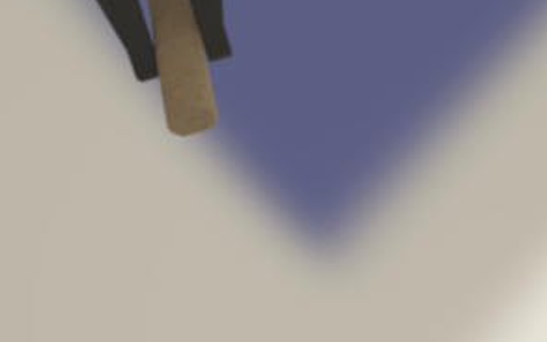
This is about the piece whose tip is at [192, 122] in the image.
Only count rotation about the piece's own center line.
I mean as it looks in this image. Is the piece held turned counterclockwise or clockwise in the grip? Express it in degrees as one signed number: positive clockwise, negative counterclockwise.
-4
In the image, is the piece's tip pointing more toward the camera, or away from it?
Toward
